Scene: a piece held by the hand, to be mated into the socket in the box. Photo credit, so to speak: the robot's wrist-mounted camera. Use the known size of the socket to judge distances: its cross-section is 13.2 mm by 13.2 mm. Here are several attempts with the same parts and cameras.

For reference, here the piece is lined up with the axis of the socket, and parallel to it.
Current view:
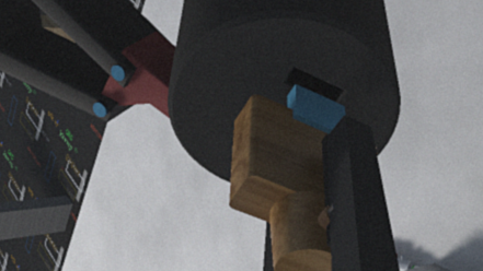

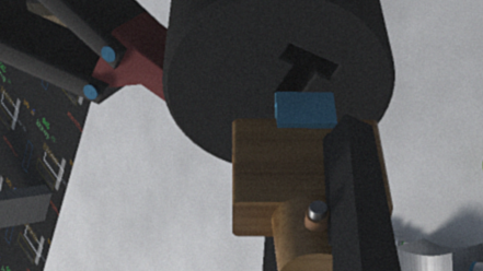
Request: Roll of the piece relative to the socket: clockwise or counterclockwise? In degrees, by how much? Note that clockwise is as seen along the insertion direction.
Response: 27° counterclockwise
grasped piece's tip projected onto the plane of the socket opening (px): (300, 87)
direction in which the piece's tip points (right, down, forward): [-0.04, -0.73, 0.69]

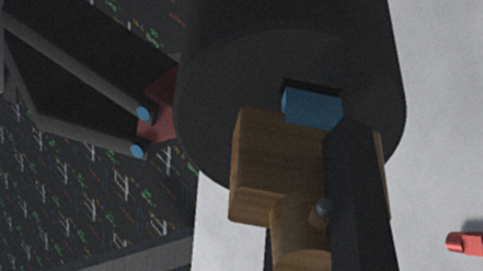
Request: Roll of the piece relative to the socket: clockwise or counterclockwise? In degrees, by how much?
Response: 0°
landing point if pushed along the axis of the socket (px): (305, 106)
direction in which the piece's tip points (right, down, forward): [0.00, -0.71, 0.70]

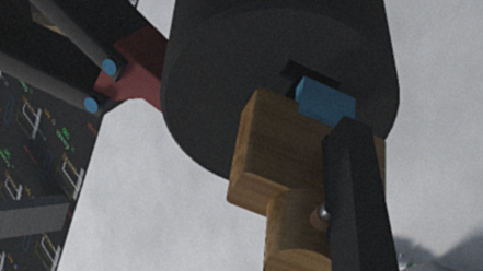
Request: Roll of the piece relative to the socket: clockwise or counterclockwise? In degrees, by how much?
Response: 3° counterclockwise
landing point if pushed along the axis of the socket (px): (316, 100)
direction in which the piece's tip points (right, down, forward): [0.09, -0.74, 0.66]

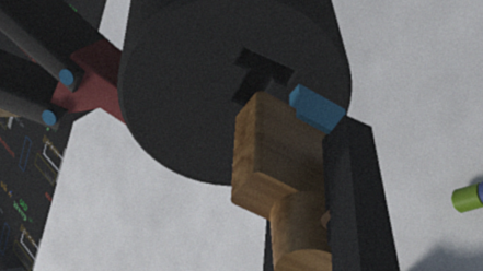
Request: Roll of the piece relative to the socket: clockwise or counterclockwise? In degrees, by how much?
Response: 5° clockwise
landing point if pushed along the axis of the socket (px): (302, 94)
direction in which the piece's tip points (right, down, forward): [0.00, -0.71, 0.70]
